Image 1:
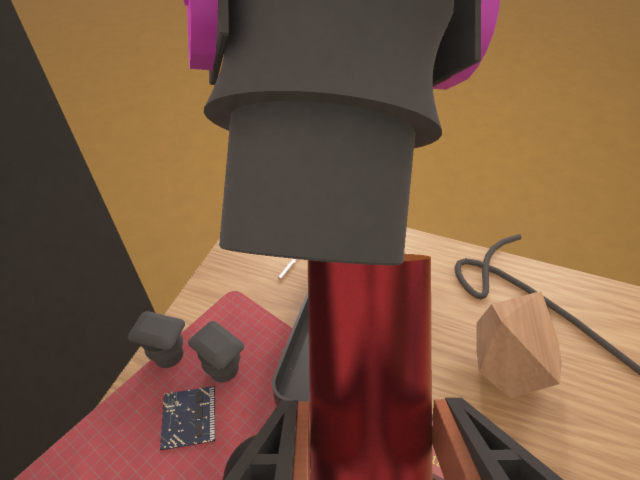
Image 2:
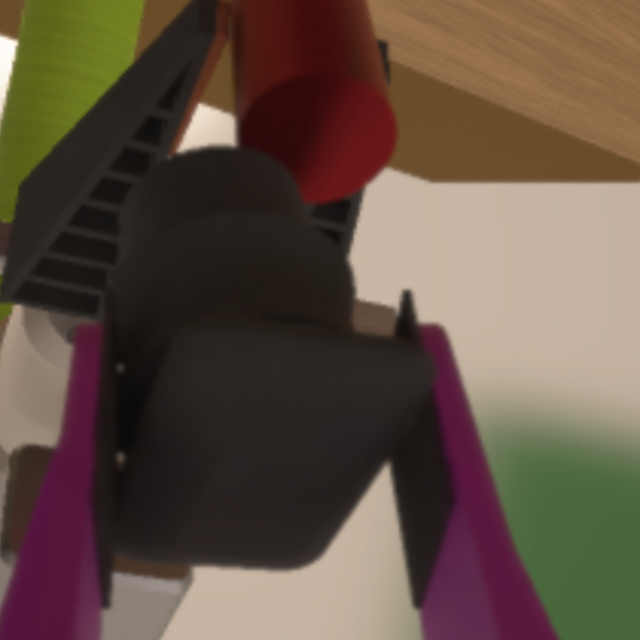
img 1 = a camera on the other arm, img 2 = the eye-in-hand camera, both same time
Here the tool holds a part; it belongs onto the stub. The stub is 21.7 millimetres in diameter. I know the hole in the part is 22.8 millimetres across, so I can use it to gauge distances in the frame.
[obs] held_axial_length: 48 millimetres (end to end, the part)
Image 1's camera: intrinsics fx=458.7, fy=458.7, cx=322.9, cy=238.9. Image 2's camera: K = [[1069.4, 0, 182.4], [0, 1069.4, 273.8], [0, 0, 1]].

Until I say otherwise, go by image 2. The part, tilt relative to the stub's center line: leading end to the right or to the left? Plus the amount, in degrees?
left, 6°

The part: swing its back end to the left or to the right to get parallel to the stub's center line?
left
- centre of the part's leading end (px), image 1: (311, 255)
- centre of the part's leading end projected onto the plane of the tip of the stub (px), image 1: (311, 266)
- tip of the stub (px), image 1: (368, 257)
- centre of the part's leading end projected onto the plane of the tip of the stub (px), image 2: (211, 210)

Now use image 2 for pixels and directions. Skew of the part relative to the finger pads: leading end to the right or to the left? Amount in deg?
left, 6°

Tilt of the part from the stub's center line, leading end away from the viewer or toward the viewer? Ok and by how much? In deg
toward, 1°
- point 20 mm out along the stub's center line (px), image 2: (331, 241)

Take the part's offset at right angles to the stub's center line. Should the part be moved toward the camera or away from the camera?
toward the camera
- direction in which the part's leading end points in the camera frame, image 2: [-0.11, -0.69, 0.71]

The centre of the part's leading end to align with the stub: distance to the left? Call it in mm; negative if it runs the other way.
-15

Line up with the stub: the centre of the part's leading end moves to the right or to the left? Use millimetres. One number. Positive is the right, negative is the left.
15
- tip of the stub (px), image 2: (316, 141)
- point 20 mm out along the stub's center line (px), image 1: (367, 143)
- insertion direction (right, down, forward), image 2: [0.00, -0.69, 0.72]
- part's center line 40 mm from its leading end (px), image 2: (255, 446)
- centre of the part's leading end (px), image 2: (211, 217)
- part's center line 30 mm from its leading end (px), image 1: (330, 46)

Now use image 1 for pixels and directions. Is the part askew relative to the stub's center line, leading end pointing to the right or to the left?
left

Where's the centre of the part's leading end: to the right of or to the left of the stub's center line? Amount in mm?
left, 9 mm

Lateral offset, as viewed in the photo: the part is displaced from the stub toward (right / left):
Left
